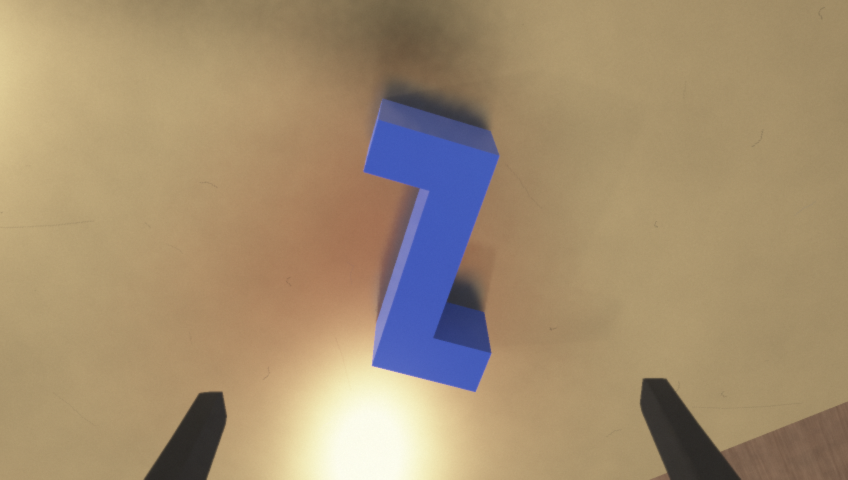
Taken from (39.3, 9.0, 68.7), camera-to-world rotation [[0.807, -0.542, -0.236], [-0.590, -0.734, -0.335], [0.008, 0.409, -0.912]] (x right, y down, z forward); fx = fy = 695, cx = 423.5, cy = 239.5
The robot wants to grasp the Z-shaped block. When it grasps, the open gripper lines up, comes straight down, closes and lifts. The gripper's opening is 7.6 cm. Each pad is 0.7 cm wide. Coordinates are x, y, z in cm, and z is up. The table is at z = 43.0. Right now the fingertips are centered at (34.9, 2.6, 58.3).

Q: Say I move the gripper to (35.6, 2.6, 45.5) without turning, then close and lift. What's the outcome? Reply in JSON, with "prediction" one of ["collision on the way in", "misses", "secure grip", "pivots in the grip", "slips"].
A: {"prediction": "secure grip"}
